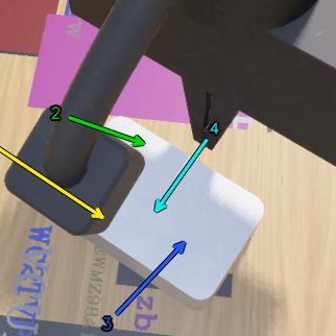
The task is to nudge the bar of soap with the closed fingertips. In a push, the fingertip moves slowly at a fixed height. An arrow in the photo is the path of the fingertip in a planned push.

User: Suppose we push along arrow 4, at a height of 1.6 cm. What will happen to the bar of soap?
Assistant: It slides along with almost no turn.

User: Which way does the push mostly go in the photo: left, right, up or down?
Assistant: down

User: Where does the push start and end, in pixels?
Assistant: From (206, 140) to (156, 210)
